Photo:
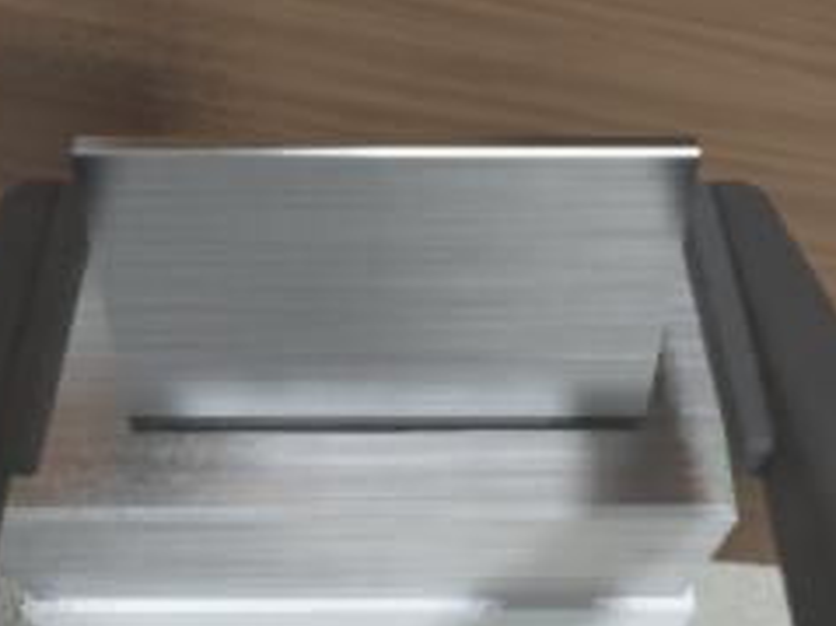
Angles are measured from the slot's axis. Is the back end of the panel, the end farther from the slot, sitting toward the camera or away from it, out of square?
Away from it
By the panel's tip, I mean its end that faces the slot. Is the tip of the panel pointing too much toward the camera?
Yes
